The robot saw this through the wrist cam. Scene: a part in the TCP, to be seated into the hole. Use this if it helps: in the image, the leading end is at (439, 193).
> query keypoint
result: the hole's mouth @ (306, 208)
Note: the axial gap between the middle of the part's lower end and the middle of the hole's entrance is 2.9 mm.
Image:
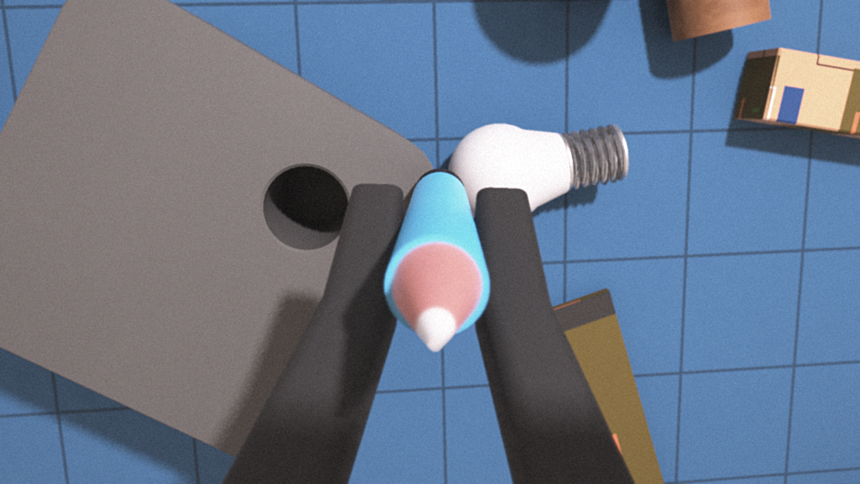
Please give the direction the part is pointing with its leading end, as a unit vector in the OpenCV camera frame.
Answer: [0.02, -0.19, 0.98]

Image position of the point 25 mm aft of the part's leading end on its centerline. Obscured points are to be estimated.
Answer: (439, 211)

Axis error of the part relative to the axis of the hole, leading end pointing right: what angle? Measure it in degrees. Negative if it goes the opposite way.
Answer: 7

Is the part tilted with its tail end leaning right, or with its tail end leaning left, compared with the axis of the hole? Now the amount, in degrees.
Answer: 7° left

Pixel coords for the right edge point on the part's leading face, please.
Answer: (460, 193)

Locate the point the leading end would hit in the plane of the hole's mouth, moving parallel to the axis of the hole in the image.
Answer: (438, 191)

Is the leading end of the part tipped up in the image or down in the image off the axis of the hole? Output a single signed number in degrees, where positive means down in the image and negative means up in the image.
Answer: 0

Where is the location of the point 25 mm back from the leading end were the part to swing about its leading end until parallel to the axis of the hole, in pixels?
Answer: (455, 211)

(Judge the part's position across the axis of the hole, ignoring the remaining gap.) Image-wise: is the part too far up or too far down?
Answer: Too far up
